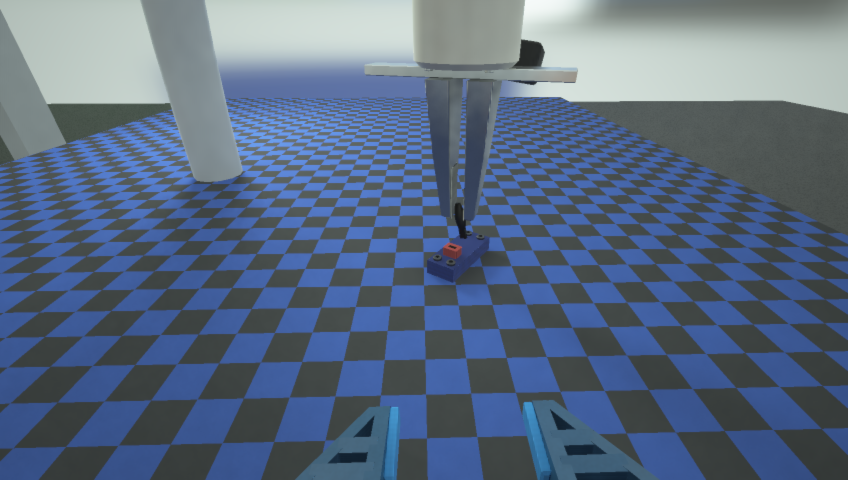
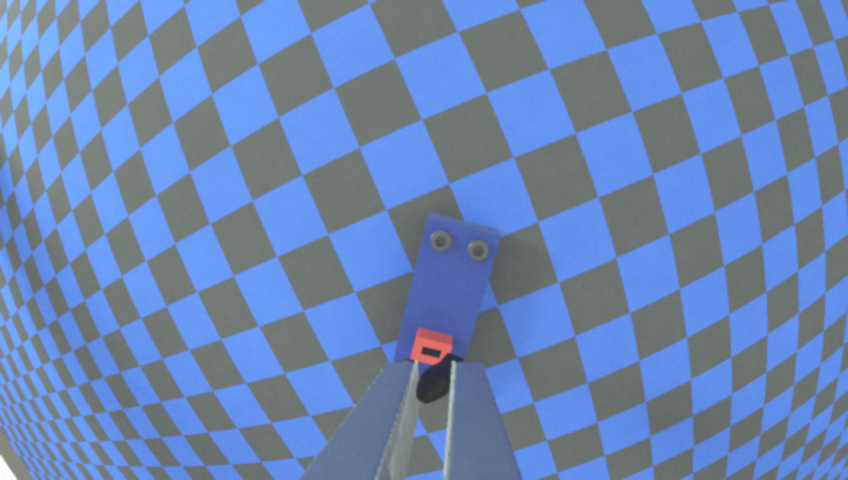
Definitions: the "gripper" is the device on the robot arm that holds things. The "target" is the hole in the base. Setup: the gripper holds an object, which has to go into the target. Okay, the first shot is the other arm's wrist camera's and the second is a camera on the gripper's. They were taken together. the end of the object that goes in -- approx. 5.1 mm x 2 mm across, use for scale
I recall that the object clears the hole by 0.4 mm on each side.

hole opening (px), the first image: (452, 246)
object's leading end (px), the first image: (463, 238)
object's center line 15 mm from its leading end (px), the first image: (460, 218)
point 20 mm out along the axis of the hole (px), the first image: (453, 222)
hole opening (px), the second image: (431, 352)
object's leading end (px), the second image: (454, 358)
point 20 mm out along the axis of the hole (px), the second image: (425, 388)
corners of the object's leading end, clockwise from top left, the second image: (447, 352), (464, 358), (462, 364), (445, 357)
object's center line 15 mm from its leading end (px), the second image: (438, 378)
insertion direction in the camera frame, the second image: [0.13, -0.20, 0.97]
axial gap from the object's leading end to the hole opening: 7.5 mm
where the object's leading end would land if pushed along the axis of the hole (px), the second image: (455, 346)
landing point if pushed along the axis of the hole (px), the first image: (463, 247)
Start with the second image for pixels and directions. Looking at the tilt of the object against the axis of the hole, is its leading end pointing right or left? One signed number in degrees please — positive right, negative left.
15
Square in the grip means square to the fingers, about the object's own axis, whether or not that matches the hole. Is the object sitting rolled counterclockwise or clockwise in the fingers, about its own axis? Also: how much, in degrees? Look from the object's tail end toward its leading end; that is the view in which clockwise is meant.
18 degrees clockwise
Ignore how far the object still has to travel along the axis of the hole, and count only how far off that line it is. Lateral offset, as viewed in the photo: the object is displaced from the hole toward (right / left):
Right
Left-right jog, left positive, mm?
7.2 mm
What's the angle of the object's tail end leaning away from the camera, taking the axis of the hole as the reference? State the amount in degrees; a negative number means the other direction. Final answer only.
-7
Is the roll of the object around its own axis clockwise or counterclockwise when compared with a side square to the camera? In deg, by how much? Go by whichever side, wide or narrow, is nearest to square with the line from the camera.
17 degrees counterclockwise
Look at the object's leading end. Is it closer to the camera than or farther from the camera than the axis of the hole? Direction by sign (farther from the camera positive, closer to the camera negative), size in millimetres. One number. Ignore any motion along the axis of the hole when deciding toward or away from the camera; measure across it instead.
-3.1
